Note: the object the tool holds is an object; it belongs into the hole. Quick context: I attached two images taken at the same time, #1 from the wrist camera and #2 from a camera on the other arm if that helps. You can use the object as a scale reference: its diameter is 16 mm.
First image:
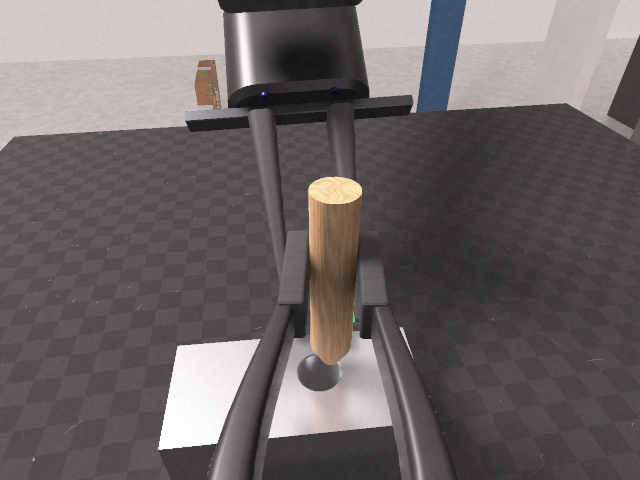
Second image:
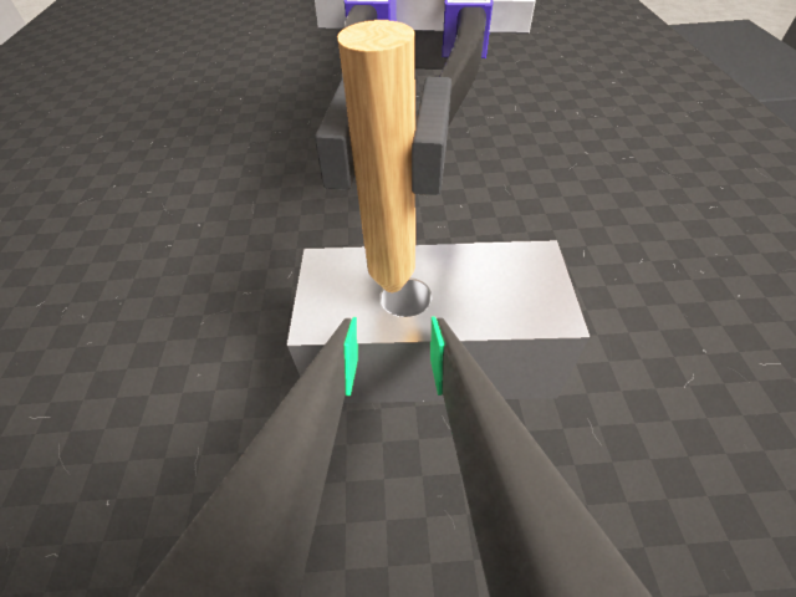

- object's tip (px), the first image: (330, 358)
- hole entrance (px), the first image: (319, 371)
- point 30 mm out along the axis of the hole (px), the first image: (319, 321)
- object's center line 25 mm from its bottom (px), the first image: (331, 315)
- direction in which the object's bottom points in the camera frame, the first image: [0.00, 0.80, 0.60]
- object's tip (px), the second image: (392, 285)
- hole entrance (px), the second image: (405, 296)
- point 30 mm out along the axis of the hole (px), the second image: (403, 233)
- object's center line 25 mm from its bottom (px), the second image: (388, 230)
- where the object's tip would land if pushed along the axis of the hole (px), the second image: (393, 298)
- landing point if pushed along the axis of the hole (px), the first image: (330, 369)

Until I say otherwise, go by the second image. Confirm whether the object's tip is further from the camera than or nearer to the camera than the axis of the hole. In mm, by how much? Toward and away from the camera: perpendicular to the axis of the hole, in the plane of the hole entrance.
1 mm nearer

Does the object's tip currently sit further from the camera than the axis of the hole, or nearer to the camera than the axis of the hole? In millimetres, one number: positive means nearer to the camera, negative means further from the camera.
1

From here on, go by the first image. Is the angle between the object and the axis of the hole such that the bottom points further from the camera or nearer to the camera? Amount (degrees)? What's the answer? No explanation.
0 degrees

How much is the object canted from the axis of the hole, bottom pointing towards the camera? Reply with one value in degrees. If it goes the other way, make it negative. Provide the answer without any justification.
0
